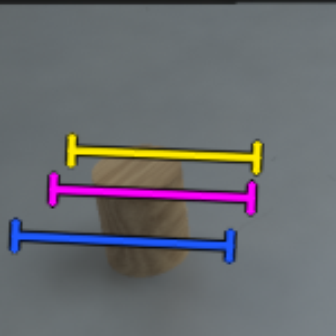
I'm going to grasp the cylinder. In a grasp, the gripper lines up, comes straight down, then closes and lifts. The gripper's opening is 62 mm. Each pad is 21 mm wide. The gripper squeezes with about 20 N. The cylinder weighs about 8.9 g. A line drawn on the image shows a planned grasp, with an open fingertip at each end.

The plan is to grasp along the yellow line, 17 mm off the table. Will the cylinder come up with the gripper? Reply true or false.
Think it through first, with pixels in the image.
Open fingertips: (71, 150) and (256, 157)
Way in: clear.
Between the pads: nothing. They close 4 mm to the side of it.
Answer: false
